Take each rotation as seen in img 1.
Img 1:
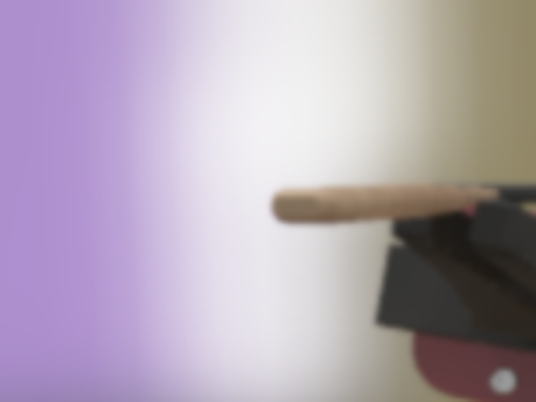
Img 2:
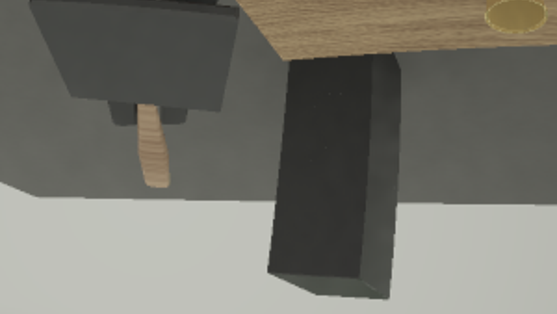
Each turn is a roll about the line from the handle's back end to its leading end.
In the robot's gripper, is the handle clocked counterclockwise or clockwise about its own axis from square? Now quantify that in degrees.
counterclockwise, 8 degrees
